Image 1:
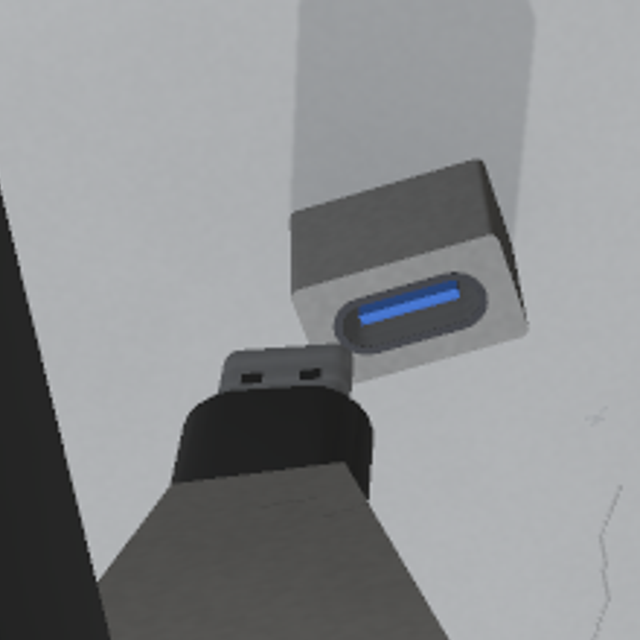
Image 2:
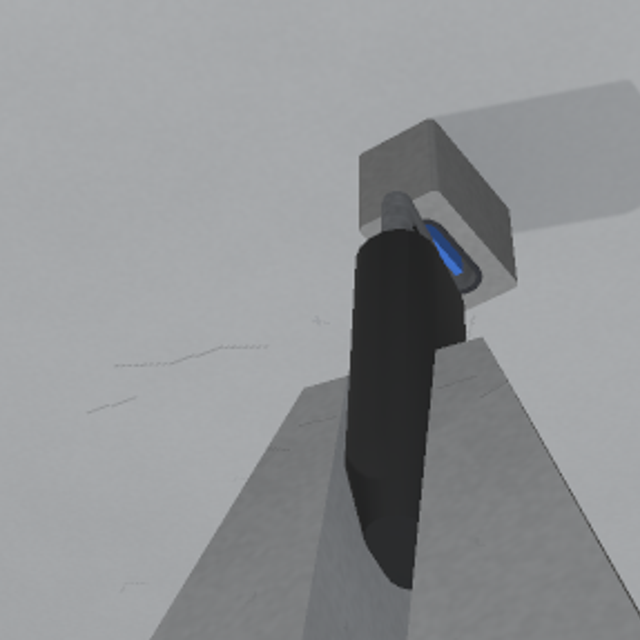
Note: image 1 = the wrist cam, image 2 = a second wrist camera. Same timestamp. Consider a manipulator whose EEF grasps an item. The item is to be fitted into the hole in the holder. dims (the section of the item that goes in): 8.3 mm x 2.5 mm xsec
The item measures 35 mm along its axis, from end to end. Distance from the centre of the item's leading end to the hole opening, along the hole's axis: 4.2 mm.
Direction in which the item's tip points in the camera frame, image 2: [0.07, -0.62, 0.78]
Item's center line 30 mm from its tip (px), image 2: (408, 494)
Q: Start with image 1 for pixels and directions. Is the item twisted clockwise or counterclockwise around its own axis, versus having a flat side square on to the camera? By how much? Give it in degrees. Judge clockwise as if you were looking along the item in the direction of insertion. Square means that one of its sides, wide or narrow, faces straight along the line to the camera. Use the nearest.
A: Counterclockwise, 16°
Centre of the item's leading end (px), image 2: (411, 227)
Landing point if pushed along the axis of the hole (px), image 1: (288, 323)
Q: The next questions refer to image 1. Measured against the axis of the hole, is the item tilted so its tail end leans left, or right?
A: Left
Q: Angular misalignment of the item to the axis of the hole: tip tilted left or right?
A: Right
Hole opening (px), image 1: (410, 313)
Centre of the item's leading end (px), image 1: (289, 361)
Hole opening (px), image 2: (439, 257)
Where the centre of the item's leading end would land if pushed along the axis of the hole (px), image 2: (409, 194)
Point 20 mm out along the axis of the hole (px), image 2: (450, 432)
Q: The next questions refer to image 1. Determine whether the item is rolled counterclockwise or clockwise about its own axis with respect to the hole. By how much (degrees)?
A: Clockwise, 10°
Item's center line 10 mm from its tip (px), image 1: (273, 462)
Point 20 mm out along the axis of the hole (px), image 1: (432, 516)
